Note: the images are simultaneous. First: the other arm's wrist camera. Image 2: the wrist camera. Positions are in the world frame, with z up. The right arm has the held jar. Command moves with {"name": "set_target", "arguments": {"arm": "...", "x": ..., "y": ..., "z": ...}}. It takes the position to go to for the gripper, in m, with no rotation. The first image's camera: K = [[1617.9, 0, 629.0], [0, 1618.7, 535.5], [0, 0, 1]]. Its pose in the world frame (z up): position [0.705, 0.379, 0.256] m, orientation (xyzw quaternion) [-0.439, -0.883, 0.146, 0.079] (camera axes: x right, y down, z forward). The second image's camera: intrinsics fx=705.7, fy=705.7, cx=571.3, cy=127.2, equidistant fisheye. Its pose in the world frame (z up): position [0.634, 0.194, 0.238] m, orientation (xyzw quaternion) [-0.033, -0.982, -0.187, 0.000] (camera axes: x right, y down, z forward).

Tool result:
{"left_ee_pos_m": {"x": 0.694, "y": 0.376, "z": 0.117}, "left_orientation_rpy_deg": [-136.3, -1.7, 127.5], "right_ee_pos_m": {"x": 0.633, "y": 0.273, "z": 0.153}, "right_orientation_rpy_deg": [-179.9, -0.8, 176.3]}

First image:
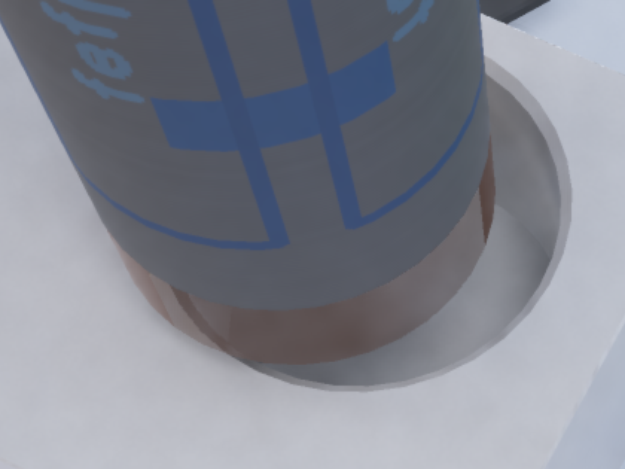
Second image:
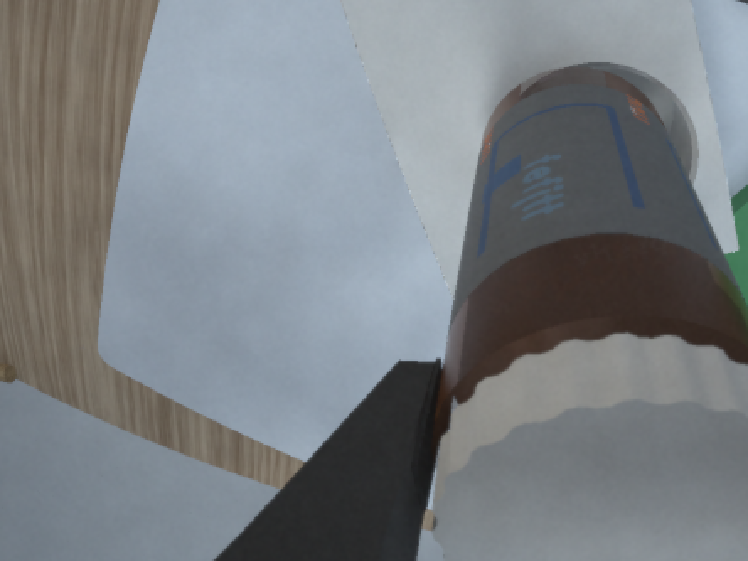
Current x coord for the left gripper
0.694 m
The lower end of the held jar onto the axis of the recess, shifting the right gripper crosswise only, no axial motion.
{"name": "set_target", "arguments": {"arm": "right", "x": 0.627, "y": 0.277, "z": 0.153}}
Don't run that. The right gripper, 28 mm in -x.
{"name": "set_target", "arguments": {"arm": "right", "x": 0.605, "y": 0.273, "z": 0.153}}
